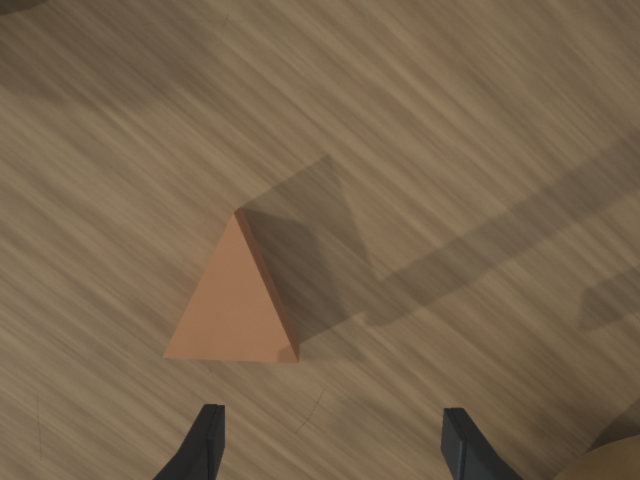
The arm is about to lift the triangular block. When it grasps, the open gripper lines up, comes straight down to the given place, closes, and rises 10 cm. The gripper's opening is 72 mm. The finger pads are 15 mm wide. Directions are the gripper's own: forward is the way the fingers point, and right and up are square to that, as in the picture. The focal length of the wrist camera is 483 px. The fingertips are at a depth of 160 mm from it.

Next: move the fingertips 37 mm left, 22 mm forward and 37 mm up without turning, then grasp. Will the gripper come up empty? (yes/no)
no
